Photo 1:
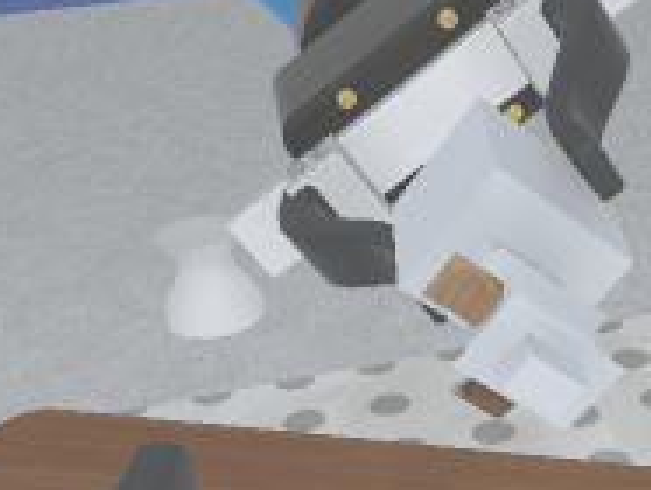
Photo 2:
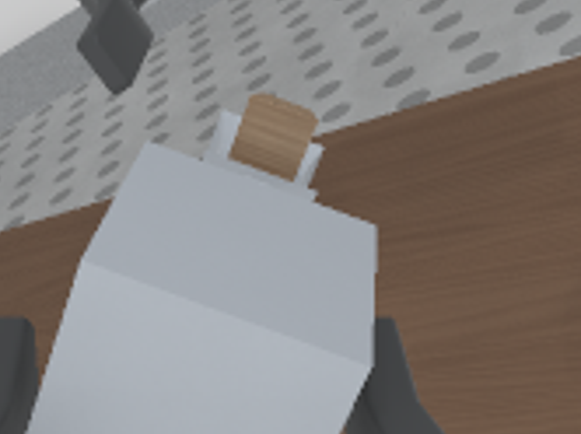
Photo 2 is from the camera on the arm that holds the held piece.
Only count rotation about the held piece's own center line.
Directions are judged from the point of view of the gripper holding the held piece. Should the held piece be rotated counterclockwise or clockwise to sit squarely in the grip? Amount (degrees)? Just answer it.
counterclockwise, 18°
